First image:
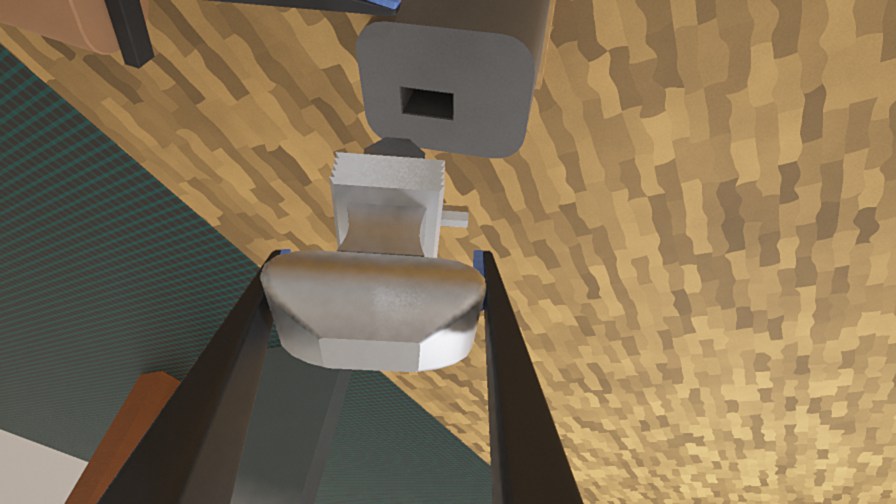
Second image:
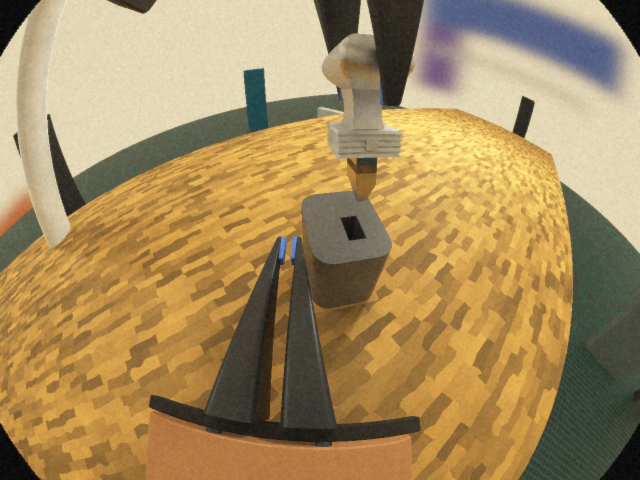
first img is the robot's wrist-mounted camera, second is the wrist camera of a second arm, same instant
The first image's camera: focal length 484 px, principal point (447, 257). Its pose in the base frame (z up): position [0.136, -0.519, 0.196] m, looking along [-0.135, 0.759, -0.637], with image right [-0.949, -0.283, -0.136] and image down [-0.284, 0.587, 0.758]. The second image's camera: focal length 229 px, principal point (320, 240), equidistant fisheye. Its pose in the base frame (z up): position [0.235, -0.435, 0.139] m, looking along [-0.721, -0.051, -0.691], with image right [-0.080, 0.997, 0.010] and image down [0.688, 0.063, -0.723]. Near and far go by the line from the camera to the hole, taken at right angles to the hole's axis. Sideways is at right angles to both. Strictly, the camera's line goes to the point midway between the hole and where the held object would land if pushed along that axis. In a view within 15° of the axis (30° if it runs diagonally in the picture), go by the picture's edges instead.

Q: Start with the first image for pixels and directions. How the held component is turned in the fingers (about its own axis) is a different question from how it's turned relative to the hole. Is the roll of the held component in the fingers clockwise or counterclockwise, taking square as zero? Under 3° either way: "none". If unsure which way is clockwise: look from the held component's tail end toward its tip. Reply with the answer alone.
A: Clockwise
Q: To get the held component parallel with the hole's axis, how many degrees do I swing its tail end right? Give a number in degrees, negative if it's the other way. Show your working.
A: Tip at (397, 143)
50 mm back along its center line: (381, 268)
If it were straight, that would be at (338, 267)
The difference has a component of 39.4 px right
At about 4.25 px/mm, that's 39.4 / 4.25 = 9.3 mm
Its tail end leans asin(9.3 / 50) = 11° that way, so its tip points left
Answer: -11
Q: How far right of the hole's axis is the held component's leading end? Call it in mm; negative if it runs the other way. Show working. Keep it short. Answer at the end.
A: Tip at (397, 143), hole at (426, 103)
Gap along the axis ≈ 23.9 mm
Pushed straight in, it lands at (417, 100)
Its miss has a component of 9.7 px left
Scale that way ≈ 3.03 px/mm
Offset = 9.7 / 3.03 = 3.2 mm
Answer: -3.2
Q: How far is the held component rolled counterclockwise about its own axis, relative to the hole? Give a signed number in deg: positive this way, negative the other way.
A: -5
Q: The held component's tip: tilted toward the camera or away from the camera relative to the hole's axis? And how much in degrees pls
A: 7° away
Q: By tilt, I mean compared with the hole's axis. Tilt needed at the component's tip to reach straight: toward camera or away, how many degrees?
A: Toward, 7°
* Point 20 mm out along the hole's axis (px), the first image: (410, 139)
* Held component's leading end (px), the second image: (359, 197)
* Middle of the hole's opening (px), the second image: (352, 227)
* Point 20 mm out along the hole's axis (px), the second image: (357, 200)
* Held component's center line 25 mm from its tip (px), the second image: (361, 148)
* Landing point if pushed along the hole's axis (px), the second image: (353, 231)
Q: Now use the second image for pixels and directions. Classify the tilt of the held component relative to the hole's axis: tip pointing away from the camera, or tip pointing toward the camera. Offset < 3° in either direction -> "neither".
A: Toward
